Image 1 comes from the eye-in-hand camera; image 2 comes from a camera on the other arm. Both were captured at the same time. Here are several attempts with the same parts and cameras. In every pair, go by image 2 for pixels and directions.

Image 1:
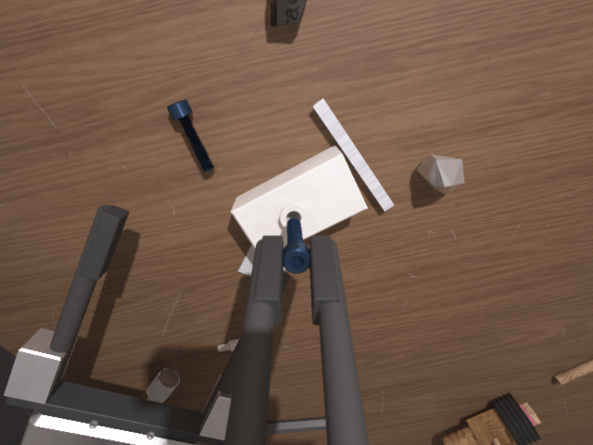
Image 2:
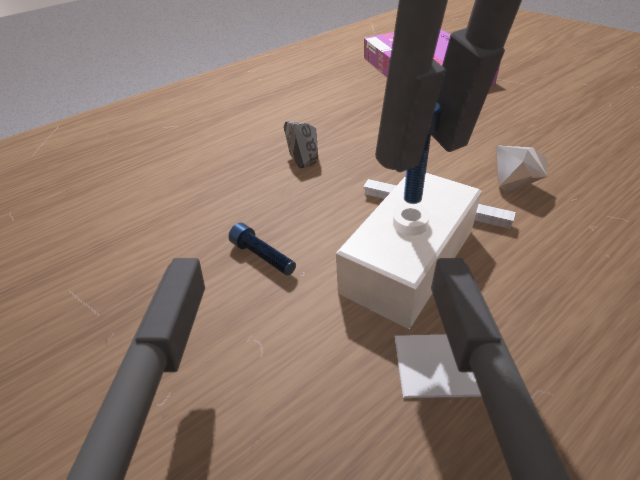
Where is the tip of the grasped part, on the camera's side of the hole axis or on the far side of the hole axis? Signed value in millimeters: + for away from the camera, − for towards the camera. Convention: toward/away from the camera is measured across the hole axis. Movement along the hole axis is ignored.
0
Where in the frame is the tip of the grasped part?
[412, 198]
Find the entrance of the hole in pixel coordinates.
[411, 214]
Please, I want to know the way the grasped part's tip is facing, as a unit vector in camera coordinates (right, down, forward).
[0.07, 0.72, 0.69]

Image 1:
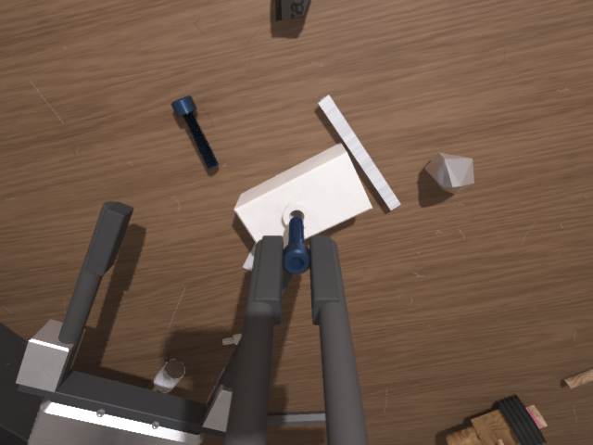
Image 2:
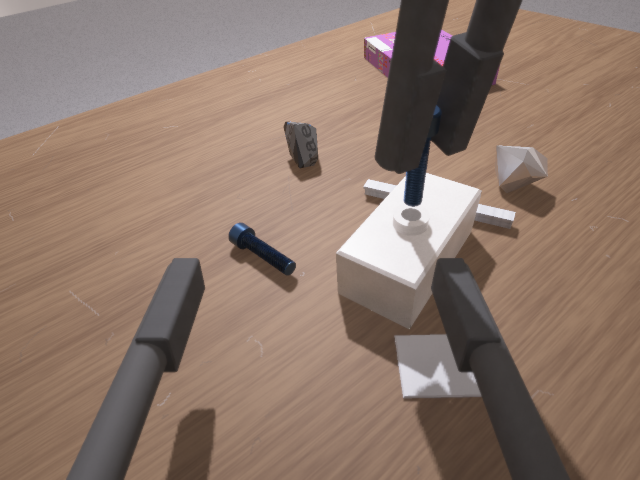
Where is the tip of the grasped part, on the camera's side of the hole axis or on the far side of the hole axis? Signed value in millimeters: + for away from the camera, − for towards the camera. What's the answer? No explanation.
0
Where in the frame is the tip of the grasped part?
[412, 201]
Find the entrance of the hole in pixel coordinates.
[411, 214]
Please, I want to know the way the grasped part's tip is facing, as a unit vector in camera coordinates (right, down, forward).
[0.06, 0.72, 0.69]

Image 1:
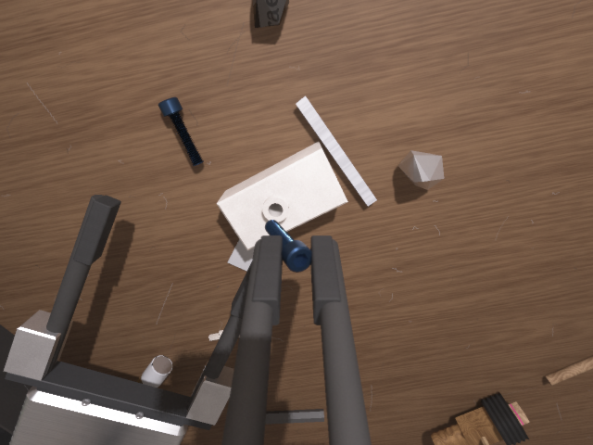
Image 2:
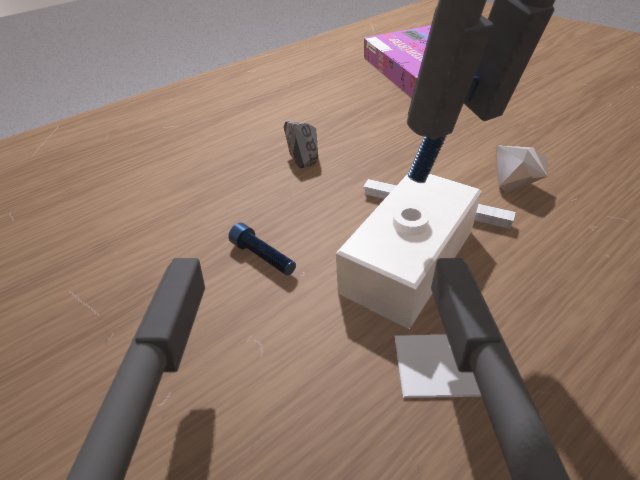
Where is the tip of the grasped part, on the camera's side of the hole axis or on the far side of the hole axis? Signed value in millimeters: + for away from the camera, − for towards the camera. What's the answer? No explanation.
-2
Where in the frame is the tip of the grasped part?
[416, 179]
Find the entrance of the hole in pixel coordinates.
[411, 214]
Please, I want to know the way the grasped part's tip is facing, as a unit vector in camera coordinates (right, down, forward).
[-0.27, 0.80, 0.53]
